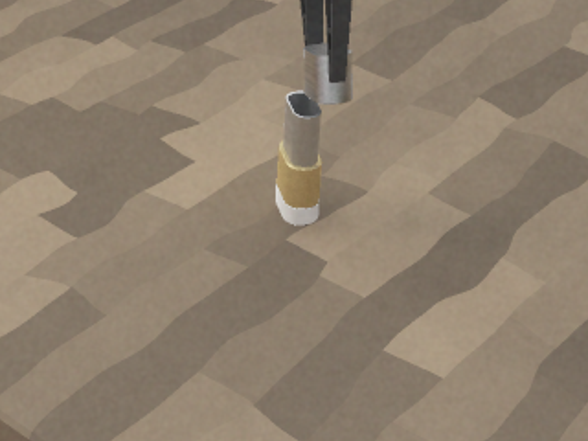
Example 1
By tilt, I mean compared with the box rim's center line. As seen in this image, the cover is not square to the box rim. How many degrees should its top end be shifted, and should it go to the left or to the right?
5 degrees, to the right
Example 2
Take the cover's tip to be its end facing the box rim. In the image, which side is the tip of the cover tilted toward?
Right
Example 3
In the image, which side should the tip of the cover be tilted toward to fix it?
Left
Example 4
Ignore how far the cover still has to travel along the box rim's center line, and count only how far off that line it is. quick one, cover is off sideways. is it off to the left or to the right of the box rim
to the right
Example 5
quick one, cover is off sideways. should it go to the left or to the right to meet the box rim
to the left
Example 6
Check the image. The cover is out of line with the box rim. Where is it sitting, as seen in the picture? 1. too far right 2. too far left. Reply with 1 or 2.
1
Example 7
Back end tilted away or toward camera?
away
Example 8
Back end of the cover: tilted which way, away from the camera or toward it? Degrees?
Away from the camera, 16°
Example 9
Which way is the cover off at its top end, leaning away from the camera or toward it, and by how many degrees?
Away from the camera, 16°
